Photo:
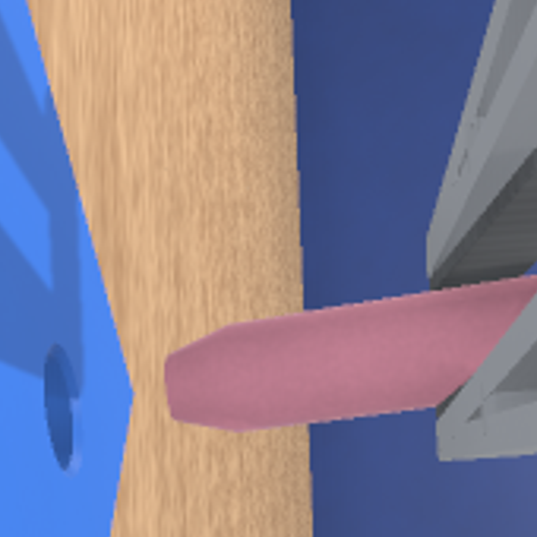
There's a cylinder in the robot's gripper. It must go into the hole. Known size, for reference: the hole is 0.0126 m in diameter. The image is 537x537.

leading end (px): (171, 388)
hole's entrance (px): (64, 411)
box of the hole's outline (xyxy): [46, 351, 80, 469]
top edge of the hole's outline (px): (56, 351)
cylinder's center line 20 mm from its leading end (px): (362, 360)
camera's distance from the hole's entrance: 13.5 cm
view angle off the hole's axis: 74.3°
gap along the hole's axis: 11.4 mm
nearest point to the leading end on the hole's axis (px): (166, 396)
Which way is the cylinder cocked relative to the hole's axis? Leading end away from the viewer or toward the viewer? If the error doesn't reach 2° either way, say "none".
none
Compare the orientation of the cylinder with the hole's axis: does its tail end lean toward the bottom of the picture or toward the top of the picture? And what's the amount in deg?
0.0°
